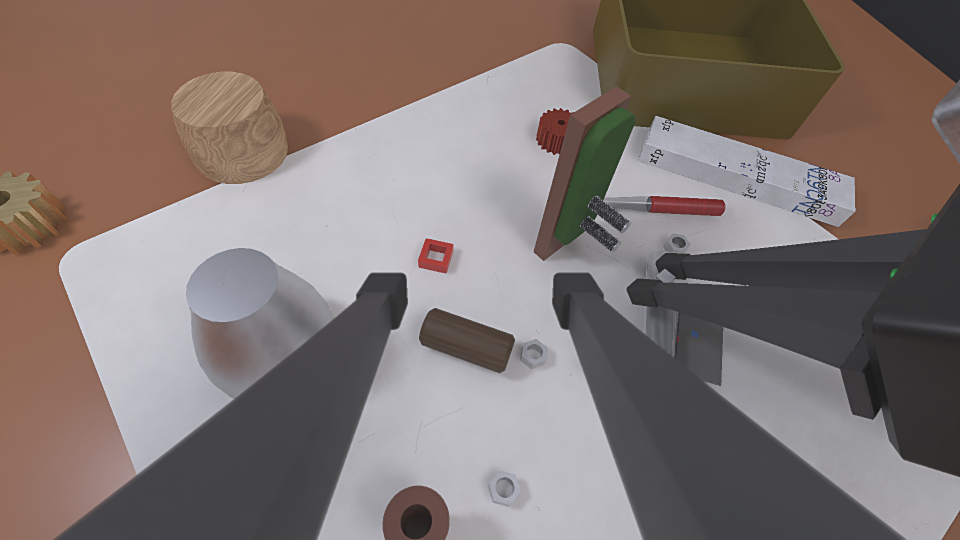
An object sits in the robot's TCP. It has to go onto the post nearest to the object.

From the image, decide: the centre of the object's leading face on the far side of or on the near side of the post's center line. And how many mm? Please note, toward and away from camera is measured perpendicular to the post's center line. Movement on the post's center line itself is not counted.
Hard to tell from this view: probably between 8.0 mm to the near side and 4.0 mm to the far side. I'd look again from closer, or from another side.

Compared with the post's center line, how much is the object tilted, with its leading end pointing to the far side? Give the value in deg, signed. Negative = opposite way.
0
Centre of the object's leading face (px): [655, 279]
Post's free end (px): [616, 247]
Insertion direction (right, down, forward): [-0.67, -0.64, 0.37]
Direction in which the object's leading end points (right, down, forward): [-0.67, -0.64, 0.37]
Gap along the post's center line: 26.4 mm
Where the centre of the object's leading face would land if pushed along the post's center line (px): [616, 247]
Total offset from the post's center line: 0.1 mm
